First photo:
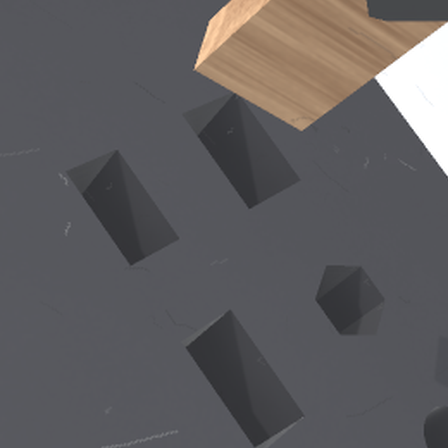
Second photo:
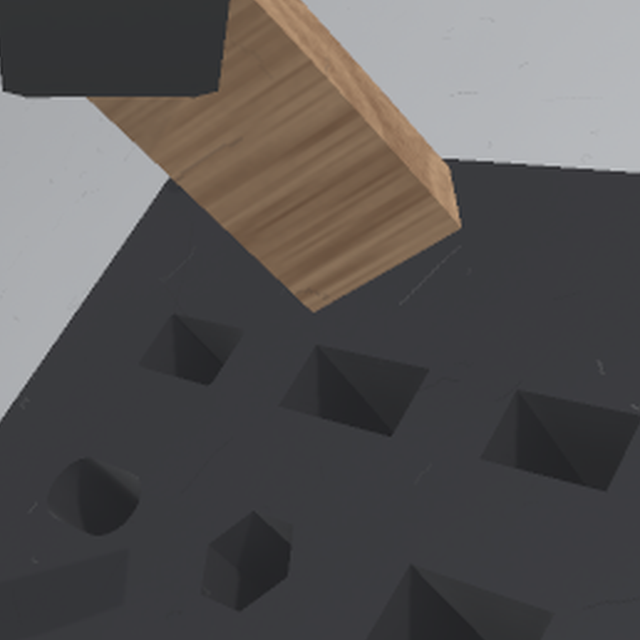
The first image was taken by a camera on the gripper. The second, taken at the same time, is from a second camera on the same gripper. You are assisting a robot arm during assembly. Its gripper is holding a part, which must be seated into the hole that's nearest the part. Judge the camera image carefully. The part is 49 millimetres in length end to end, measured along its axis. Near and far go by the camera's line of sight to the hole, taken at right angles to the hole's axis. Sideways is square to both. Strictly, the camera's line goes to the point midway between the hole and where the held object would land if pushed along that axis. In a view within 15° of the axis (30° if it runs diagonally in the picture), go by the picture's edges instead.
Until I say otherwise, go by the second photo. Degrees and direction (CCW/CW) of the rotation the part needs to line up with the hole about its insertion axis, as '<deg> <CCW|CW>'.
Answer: 38.9 CW

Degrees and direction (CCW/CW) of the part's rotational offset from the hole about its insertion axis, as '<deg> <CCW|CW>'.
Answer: 38.9 CCW

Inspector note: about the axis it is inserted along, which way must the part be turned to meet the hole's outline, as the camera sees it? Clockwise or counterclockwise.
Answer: clockwise

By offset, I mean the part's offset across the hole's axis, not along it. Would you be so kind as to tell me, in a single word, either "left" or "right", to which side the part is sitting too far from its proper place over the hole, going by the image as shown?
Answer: left

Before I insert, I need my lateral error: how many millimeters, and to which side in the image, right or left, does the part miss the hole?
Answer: 2.2 mm, left

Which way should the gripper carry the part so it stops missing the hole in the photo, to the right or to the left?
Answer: It should carry it to the right.

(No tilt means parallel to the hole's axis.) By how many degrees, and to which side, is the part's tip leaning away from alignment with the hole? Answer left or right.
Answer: 4.9 degrees, right

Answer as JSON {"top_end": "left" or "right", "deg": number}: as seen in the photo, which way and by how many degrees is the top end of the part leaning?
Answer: {"top_end": "left", "deg": 4.9}

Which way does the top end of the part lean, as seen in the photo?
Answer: Left

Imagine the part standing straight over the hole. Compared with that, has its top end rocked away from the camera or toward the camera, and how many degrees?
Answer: Away from the camera, 3.5 degrees.
